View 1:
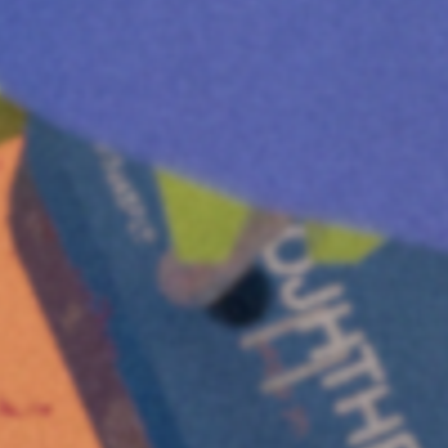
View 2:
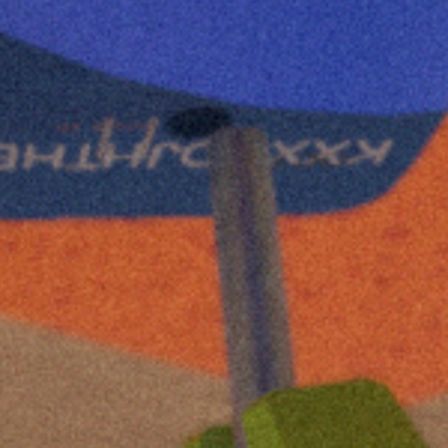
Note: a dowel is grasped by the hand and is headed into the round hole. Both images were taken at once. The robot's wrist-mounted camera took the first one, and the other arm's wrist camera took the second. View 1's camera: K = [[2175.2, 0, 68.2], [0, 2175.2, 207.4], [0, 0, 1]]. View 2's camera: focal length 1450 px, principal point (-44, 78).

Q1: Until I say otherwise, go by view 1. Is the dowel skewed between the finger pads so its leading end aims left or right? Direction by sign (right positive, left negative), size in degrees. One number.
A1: -3.3
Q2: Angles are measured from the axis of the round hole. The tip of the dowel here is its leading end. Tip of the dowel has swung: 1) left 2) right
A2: 1
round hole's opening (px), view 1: (236, 292)
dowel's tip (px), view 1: (190, 275)
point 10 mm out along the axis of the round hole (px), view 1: (264, 257)
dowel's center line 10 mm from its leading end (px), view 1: (221, 242)
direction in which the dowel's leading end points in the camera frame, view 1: [-0.14, 0.23, 0.96]
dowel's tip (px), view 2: (236, 140)
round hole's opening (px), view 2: (198, 124)
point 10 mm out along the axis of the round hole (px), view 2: (215, 250)
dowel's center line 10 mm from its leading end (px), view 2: (250, 273)
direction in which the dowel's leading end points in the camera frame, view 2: [0.00, -0.87, 0.49]
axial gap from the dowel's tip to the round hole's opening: 3.0 mm
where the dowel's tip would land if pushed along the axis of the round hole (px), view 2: (230, 102)
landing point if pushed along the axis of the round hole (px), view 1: (183, 285)
